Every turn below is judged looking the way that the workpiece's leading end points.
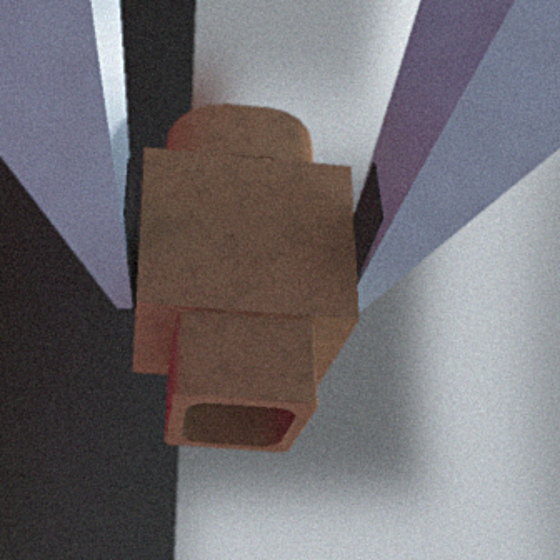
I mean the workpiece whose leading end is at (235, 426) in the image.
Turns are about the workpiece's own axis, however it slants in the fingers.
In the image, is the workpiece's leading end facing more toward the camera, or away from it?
toward
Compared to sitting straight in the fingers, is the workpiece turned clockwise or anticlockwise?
anticlockwise
